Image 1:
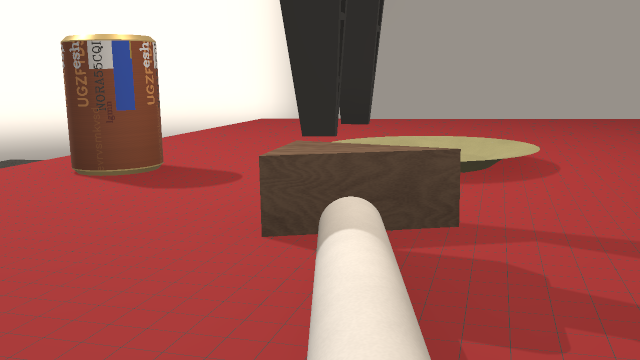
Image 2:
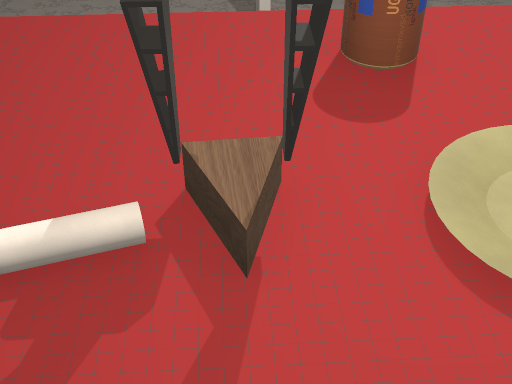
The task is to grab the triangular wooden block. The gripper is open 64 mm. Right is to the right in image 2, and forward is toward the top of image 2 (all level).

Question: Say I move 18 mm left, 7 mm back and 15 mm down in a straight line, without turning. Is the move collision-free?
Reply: No.
